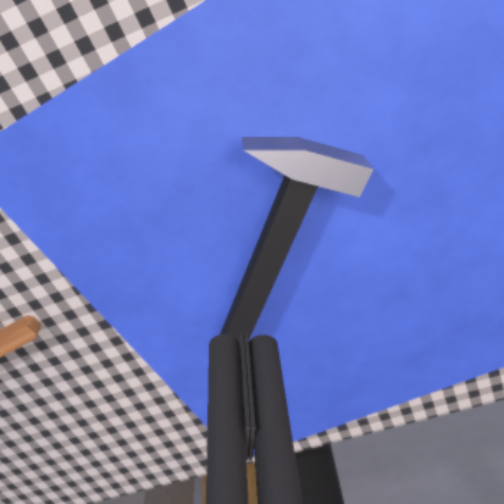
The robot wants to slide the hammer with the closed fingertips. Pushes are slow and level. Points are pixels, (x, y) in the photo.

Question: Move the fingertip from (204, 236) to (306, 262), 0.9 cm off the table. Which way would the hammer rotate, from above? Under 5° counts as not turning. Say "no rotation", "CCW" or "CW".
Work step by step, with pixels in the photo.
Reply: In the photo, it goes mostly right.
The center of mass is at (307, 177).
The push's line passes below the center of mass.
Pushing right, below the center of mass, turns it counterclockwise.
Answer: CCW
